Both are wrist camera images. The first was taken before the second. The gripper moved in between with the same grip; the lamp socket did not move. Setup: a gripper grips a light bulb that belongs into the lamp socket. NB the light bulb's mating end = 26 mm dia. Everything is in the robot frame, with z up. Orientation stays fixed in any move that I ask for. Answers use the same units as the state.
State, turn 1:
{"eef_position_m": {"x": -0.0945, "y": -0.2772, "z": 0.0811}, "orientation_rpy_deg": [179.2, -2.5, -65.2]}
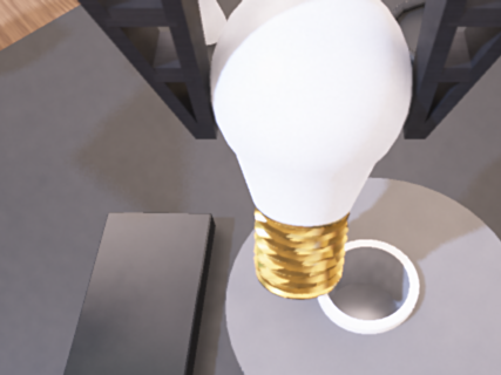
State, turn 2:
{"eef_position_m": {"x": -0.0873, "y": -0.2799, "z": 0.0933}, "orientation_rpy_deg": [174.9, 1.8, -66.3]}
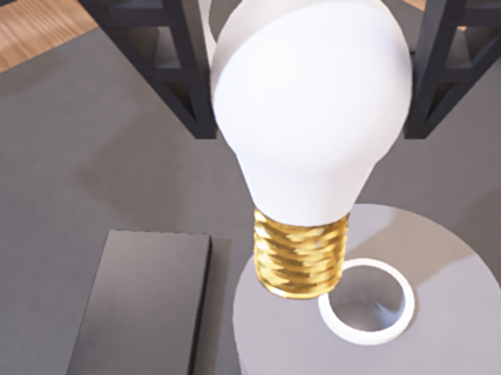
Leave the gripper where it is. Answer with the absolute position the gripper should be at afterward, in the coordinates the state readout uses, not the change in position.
{"x": -0.0873, "y": -0.2799, "z": 0.0933}
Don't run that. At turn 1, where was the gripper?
{"x": -0.0945, "y": -0.2772, "z": 0.0811}
